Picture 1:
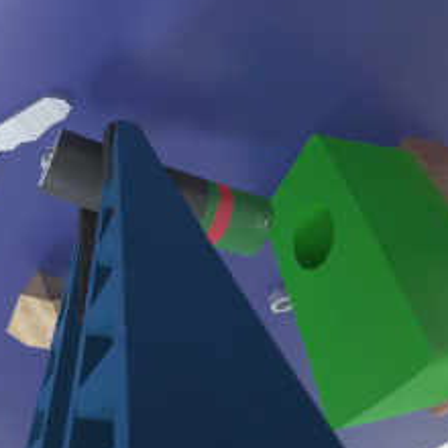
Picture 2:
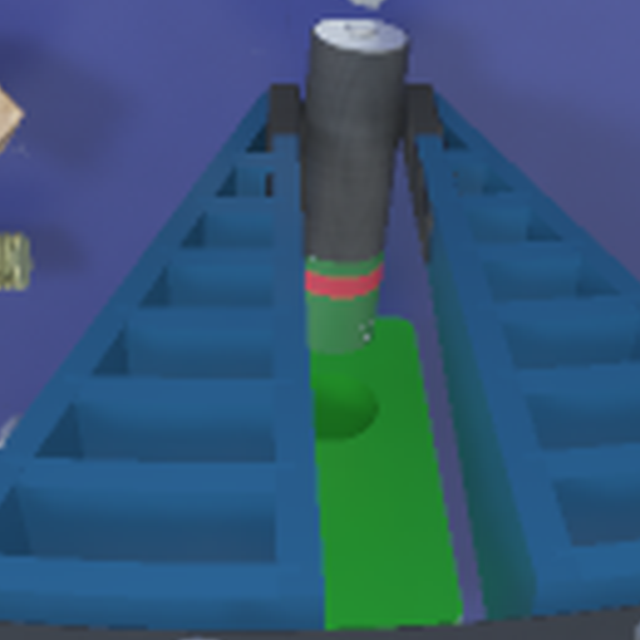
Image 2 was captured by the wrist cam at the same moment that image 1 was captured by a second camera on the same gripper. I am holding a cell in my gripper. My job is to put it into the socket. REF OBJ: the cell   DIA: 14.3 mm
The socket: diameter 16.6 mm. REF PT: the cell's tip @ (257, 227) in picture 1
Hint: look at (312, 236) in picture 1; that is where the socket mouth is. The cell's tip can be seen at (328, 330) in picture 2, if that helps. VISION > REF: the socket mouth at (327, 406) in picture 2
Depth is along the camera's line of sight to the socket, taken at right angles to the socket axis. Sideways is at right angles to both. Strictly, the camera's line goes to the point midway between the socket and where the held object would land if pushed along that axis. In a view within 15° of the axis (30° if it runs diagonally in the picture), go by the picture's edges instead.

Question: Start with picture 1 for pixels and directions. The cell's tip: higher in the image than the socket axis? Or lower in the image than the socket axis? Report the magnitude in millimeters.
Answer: 1.1 mm higher

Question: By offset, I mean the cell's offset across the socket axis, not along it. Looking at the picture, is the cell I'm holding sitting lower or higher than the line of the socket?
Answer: higher

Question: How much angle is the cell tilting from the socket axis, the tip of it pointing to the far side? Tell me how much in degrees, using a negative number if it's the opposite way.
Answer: -0.8

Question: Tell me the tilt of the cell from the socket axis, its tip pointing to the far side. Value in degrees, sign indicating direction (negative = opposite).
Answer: -0.8

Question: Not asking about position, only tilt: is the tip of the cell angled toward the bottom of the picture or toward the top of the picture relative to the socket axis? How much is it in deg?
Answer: 7.9° down

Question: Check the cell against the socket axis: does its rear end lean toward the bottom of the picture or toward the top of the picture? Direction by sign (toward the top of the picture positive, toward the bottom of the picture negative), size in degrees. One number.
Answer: 7.9
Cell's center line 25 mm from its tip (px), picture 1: (158, 197)
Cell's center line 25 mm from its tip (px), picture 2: (343, 191)
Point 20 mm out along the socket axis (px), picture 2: (328, 314)
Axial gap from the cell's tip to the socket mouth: 15.4 mm
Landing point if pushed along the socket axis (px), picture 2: (327, 399)
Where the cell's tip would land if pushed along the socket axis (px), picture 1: (310, 232)

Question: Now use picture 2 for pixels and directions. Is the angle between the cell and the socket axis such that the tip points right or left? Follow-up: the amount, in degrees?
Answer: 4.6° left

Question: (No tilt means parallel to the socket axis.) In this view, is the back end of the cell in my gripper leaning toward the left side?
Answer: No
